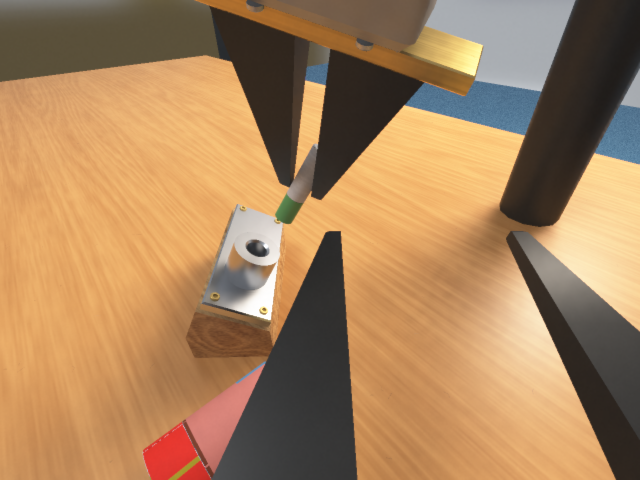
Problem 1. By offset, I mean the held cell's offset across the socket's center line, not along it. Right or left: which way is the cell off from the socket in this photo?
It's off to the right.
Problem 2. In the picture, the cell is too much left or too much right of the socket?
Too much right
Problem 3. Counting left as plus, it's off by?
-6.0 mm
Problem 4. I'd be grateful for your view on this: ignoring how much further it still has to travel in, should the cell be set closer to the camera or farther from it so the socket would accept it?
closer
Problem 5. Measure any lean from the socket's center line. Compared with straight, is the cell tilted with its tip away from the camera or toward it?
It's tilted with its tip toward the camera.
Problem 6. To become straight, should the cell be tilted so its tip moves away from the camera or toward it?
It should be tilted so its tip moves away from the camera.
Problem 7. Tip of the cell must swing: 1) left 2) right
2
